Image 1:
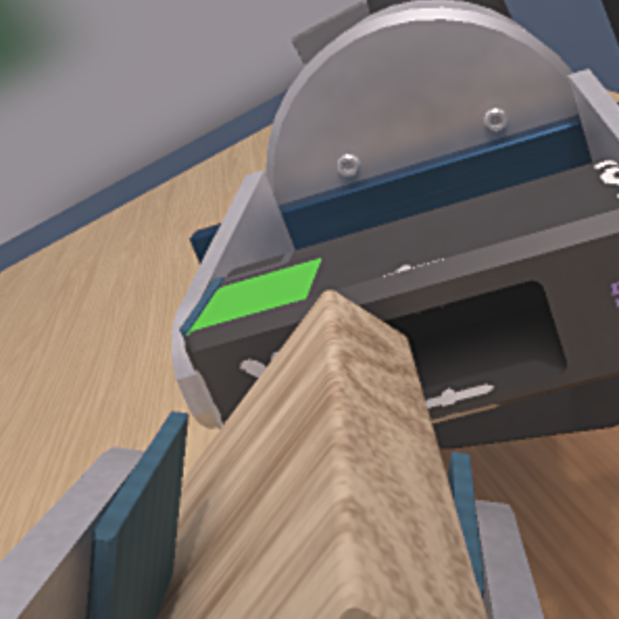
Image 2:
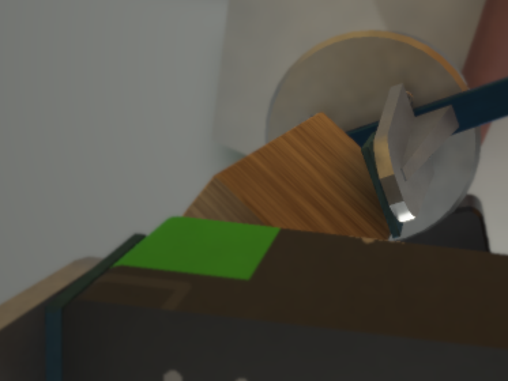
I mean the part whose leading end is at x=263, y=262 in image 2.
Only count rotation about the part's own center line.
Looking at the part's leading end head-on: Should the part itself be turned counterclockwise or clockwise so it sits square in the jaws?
clockwise

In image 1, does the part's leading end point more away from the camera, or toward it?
away

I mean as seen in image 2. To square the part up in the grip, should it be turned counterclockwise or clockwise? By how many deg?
29.0° clockwise
